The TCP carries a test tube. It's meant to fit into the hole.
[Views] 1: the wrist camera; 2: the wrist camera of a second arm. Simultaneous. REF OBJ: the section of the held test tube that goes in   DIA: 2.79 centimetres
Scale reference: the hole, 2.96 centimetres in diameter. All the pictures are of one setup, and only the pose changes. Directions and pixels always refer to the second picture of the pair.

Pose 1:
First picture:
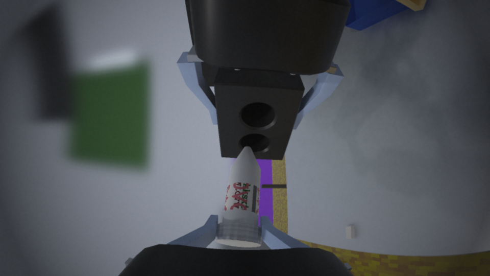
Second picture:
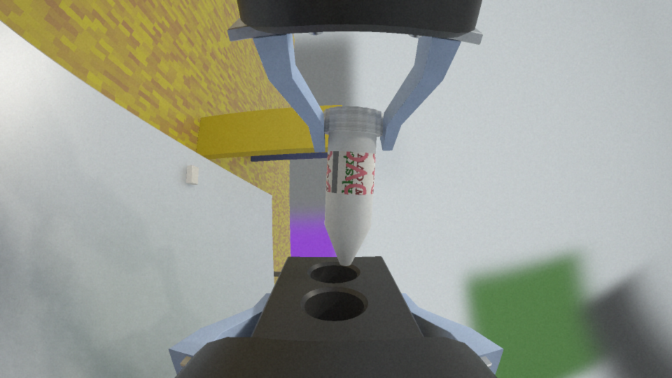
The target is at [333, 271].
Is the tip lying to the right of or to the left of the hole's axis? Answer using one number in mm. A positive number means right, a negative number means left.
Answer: 7

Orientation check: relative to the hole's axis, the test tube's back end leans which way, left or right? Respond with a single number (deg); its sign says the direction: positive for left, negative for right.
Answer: -3

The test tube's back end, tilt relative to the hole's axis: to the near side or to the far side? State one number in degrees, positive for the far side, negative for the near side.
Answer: -1

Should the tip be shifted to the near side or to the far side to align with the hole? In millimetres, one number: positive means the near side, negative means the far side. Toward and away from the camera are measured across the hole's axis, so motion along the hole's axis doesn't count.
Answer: 0

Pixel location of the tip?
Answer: [345, 263]

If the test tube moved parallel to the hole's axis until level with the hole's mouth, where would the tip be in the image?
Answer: [345, 271]

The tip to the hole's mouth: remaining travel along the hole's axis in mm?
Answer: 5 mm

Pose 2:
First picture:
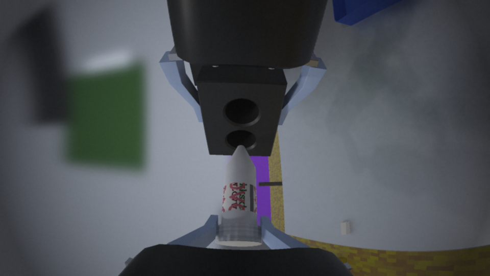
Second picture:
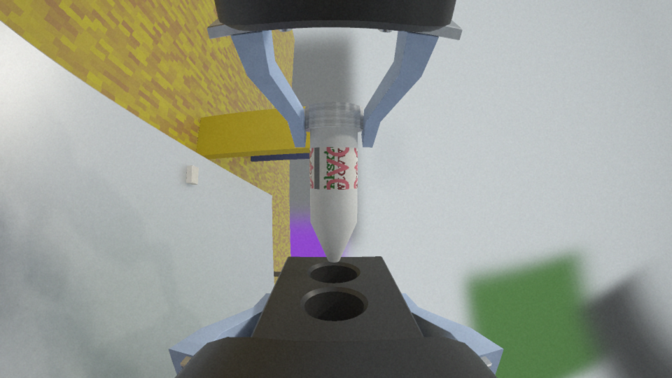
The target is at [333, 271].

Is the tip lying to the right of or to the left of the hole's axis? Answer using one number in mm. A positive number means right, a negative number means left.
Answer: 0

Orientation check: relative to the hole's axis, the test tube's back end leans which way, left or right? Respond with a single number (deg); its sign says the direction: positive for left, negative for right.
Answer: 0

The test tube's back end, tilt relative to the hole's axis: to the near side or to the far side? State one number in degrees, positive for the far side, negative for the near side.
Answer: 0

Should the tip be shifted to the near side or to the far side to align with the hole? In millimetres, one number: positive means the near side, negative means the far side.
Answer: 0

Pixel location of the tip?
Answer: [333, 260]

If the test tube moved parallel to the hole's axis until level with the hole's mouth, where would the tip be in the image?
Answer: [333, 271]

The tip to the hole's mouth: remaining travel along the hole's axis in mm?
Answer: 8 mm

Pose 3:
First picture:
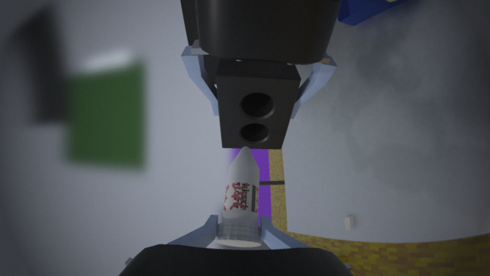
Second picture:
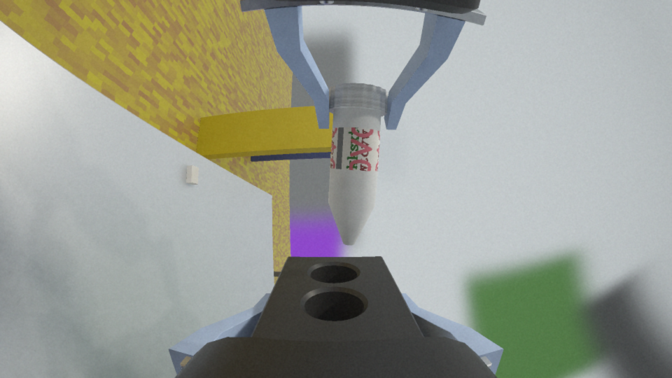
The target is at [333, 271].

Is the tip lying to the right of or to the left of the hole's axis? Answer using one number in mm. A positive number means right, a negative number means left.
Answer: 9

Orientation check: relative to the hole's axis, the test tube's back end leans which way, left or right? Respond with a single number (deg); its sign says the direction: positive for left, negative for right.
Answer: -3

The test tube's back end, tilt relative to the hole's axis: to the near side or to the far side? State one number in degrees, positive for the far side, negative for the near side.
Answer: -1

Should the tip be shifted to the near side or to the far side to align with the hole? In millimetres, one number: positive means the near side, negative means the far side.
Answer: 1

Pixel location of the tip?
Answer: [348, 243]

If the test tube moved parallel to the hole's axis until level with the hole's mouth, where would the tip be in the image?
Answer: [348, 270]

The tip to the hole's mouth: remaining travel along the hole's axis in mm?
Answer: 19 mm

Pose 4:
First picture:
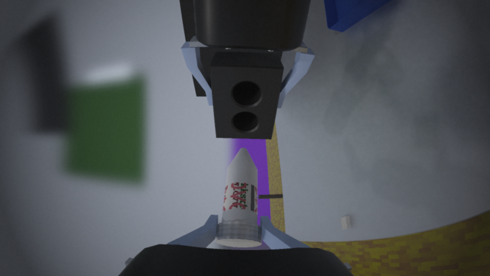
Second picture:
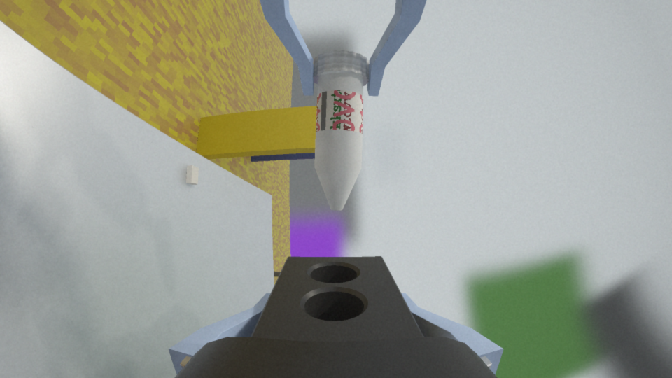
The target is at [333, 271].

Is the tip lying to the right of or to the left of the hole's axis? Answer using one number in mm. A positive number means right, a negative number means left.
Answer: 2

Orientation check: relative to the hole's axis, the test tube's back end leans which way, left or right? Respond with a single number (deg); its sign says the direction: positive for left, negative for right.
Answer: -2

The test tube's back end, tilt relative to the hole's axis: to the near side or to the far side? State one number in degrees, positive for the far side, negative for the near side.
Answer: 1

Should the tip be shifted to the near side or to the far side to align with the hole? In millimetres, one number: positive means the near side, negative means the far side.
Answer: 2

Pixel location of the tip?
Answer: [336, 209]

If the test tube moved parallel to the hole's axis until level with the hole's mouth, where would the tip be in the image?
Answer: [336, 270]

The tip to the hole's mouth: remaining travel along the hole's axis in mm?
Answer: 40 mm

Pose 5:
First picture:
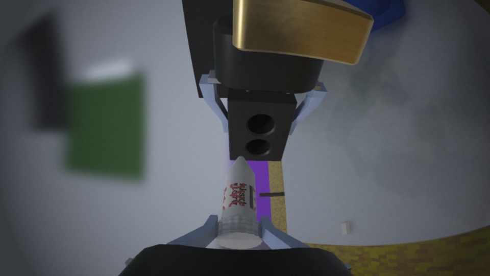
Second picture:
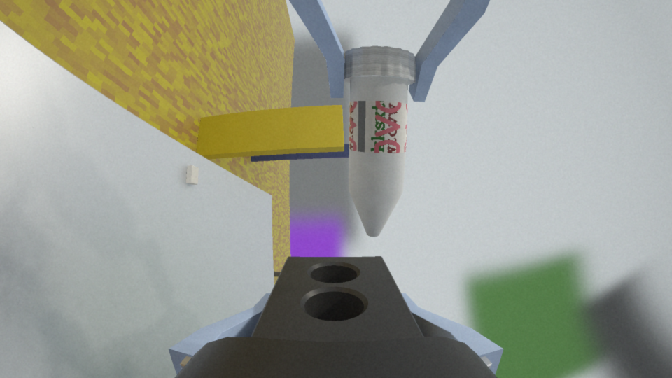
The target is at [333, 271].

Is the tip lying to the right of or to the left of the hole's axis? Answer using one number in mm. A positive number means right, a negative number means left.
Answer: 22

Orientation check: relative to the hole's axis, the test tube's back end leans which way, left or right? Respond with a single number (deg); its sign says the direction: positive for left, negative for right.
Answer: -1

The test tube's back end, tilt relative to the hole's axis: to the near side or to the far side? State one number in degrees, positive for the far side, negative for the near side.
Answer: -10

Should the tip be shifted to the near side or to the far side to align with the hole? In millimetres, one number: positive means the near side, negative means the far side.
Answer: -15

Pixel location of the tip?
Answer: [373, 234]

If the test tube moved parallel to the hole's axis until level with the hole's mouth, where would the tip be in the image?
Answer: [370, 282]

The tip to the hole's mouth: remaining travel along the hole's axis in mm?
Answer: 30 mm

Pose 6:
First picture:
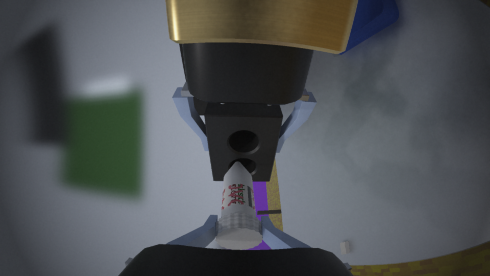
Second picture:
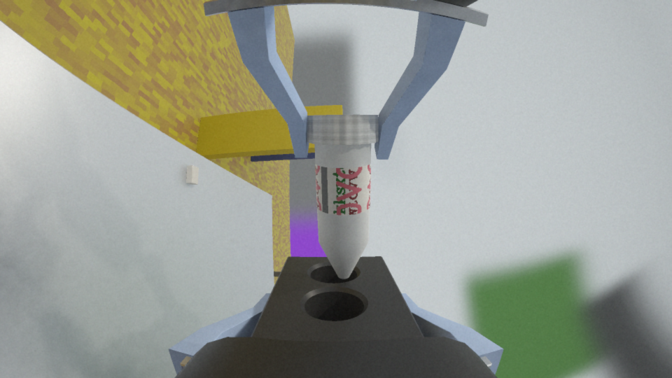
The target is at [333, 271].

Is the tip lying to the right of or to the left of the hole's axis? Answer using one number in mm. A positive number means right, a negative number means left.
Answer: 6

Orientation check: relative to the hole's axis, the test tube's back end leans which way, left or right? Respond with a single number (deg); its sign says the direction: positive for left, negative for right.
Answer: 1

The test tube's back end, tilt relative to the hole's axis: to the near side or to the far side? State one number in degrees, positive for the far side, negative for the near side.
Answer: -11

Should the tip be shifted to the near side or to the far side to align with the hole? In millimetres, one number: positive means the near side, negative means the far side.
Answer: -8

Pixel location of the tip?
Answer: [343, 275]

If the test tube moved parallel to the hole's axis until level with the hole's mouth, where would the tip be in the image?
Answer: [343, 276]

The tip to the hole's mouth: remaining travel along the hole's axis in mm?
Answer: 1 mm
